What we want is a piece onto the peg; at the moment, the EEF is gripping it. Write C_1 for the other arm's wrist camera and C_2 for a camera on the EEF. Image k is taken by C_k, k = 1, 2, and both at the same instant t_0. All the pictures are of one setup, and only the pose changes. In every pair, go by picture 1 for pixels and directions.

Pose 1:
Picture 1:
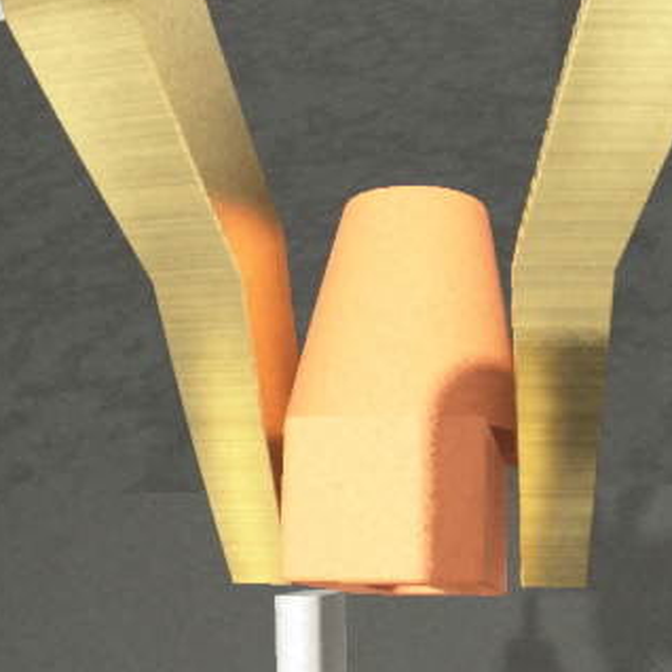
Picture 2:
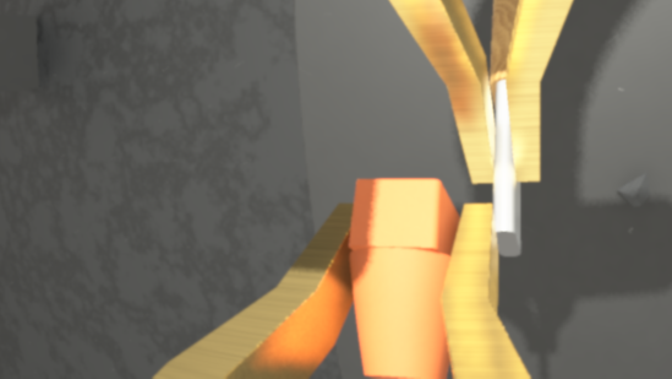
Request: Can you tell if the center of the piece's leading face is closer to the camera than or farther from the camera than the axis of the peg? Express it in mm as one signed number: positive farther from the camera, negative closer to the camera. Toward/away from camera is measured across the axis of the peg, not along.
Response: -29.9
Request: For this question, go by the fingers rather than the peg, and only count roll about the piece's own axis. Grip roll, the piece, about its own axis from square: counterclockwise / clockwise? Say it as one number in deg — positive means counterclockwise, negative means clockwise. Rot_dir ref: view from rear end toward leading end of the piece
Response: 0.0
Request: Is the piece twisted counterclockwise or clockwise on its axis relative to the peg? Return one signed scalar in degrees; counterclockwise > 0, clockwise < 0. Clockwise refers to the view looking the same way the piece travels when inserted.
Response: -0.5
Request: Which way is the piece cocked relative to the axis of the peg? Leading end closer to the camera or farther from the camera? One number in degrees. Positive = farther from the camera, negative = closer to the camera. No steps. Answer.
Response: -4.5
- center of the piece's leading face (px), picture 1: (407, 589)
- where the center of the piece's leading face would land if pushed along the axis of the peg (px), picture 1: (407, 606)

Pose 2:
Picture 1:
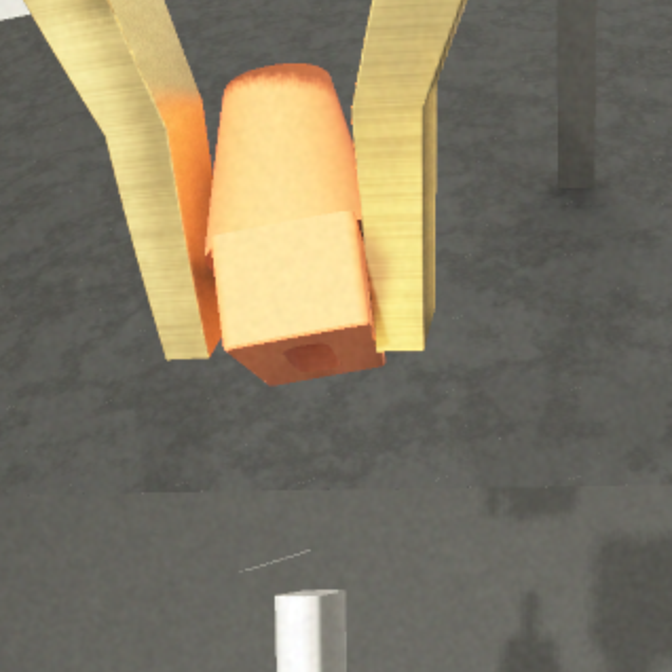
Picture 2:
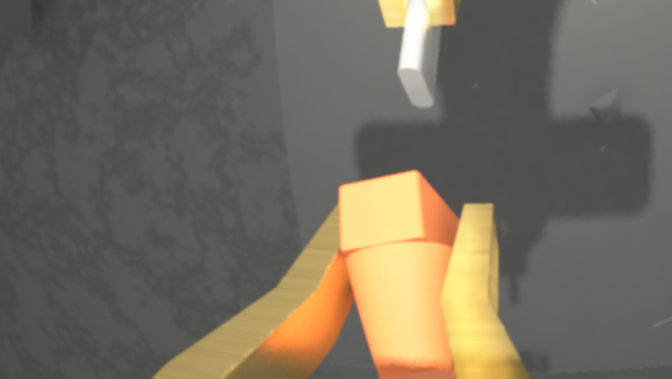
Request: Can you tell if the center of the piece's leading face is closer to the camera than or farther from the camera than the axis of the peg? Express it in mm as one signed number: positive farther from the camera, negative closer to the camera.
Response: -0.1
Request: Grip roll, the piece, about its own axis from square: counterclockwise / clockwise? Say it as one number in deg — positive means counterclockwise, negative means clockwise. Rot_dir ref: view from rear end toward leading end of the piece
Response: 6.7
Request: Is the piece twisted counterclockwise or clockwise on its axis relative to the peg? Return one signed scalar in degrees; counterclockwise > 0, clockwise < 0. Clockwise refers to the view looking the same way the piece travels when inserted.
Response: 6.5
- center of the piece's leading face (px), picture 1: (313, 358)
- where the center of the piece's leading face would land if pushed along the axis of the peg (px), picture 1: (311, 593)

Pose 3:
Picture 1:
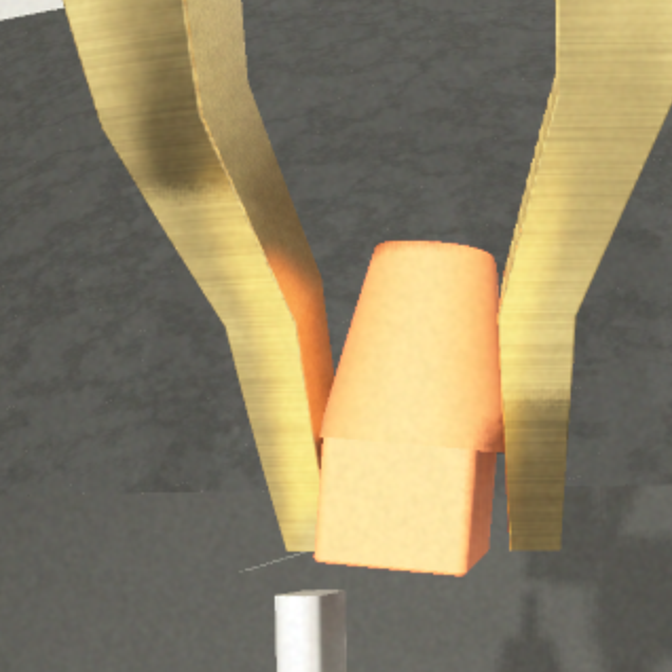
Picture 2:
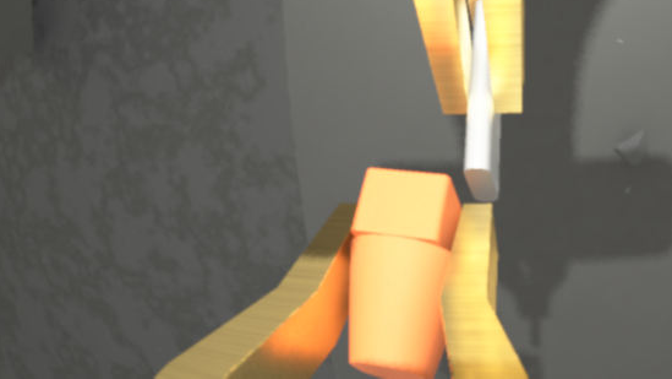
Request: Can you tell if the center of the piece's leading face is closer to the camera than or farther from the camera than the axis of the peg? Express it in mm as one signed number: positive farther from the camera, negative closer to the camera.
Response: -2.7
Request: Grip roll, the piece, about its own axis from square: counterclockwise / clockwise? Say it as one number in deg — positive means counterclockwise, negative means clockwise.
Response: -0.2
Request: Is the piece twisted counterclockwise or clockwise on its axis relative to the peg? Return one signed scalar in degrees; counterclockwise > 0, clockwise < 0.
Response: -0.1
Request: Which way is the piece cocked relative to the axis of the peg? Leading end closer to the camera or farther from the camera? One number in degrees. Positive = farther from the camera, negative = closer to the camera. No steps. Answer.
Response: 5.8
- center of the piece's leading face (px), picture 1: (409, 556)
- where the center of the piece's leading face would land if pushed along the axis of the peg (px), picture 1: (410, 593)

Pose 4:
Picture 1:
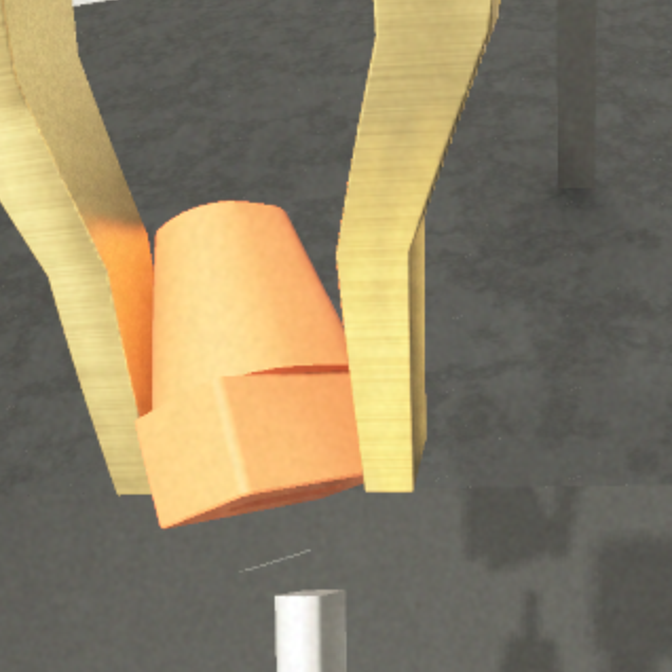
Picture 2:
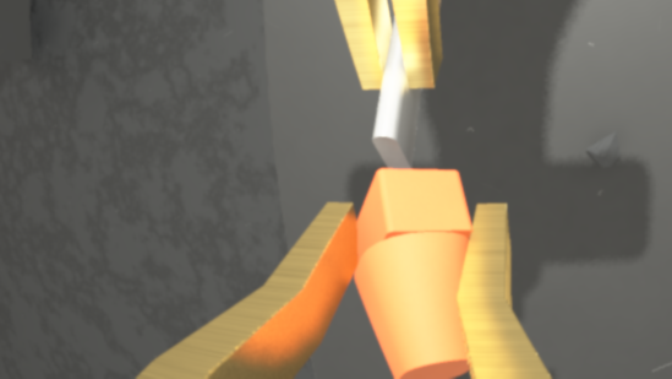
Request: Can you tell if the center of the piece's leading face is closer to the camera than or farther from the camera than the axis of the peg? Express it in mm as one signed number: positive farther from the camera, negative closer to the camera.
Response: 1.1
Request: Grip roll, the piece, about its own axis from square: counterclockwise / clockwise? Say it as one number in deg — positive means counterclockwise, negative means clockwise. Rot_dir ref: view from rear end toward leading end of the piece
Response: -29.3
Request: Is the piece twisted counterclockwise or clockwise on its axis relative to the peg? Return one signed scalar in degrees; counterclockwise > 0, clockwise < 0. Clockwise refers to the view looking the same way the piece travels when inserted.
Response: -29.6
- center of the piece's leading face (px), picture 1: (287, 497)
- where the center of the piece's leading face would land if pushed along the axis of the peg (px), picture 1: (288, 592)

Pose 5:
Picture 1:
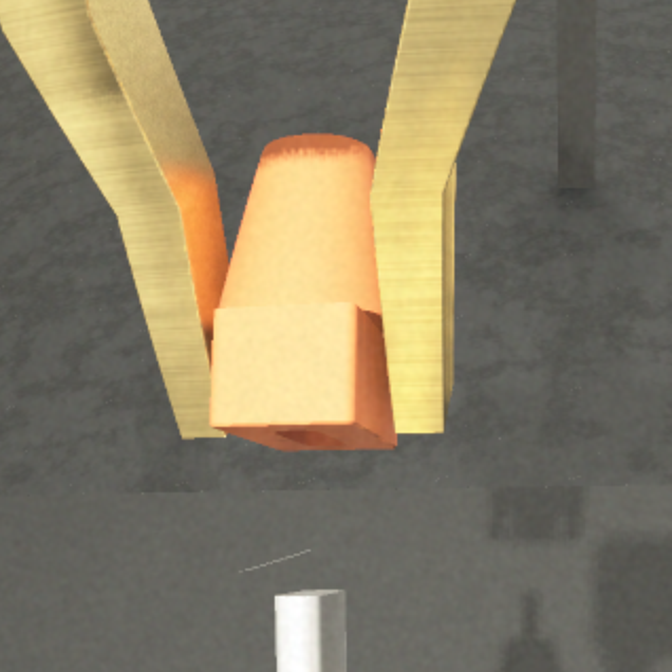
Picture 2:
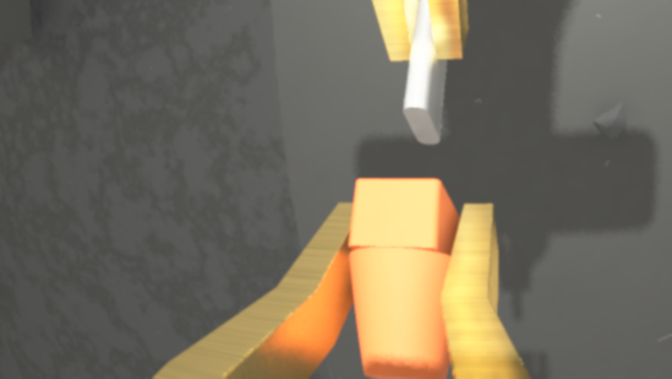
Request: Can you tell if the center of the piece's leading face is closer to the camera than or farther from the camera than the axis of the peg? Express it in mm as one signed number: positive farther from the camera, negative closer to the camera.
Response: 0.0
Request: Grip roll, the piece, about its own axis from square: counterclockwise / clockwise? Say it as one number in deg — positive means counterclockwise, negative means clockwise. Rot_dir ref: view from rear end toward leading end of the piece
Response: 0.0
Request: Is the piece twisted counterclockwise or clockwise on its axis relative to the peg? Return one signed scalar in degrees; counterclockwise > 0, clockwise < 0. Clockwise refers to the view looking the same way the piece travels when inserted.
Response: 0.0
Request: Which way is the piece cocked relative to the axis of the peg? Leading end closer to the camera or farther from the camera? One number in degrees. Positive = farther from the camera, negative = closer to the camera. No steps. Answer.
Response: 0.0
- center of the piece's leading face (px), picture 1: (311, 438)
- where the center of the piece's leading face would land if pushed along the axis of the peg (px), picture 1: (311, 593)

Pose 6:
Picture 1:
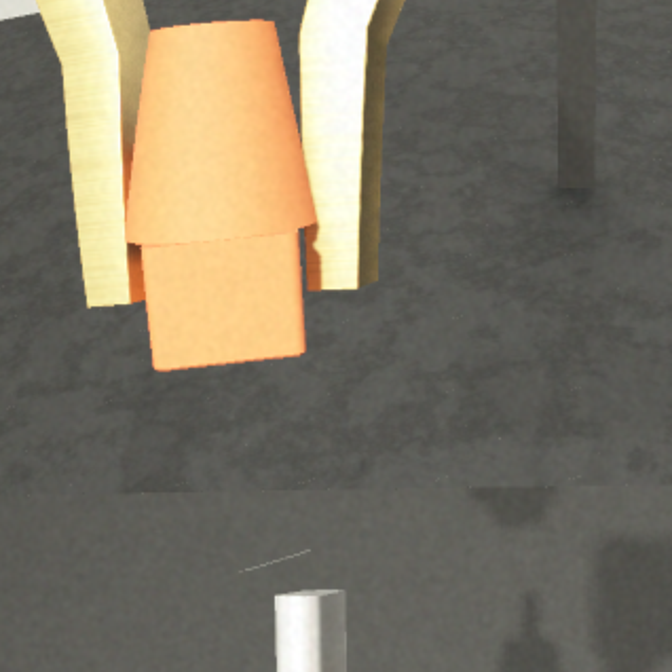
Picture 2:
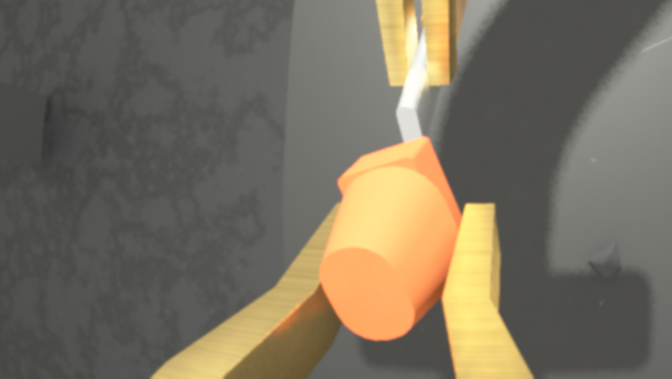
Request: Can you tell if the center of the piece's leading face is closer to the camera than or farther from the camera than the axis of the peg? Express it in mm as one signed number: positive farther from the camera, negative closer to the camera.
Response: -3.4
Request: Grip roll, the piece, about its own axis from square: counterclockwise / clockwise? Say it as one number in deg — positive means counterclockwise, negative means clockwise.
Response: 17.4
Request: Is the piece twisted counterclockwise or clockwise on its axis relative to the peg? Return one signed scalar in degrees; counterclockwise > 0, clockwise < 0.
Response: 18.0
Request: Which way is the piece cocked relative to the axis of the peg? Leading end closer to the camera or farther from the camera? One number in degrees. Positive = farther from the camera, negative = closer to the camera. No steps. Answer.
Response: 25.5
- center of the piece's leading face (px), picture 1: (230, 332)
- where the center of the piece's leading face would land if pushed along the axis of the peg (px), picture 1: (227, 594)
